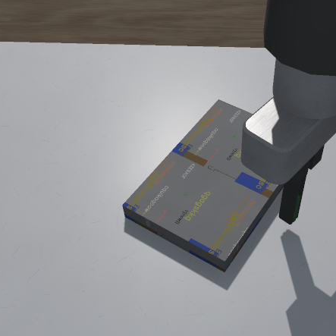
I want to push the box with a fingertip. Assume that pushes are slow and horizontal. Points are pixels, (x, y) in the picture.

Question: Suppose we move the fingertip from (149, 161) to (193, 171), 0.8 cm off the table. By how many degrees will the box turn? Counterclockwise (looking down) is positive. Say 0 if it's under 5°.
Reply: 0
